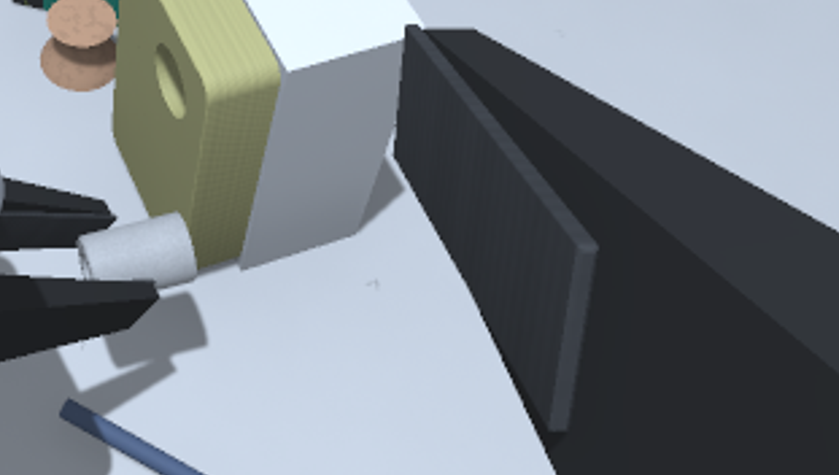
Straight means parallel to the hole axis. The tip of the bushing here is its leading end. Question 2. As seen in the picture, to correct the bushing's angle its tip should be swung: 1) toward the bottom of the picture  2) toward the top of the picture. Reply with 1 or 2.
2
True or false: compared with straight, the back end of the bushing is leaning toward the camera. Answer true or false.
false
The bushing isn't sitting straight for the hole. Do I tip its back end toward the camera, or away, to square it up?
Toward
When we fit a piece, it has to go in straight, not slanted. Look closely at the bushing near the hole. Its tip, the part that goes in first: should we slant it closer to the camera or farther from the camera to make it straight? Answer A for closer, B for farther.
B
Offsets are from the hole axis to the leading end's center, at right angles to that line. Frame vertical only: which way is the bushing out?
Toward the bottom
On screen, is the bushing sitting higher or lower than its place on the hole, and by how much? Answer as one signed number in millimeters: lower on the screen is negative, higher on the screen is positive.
-37.2 mm
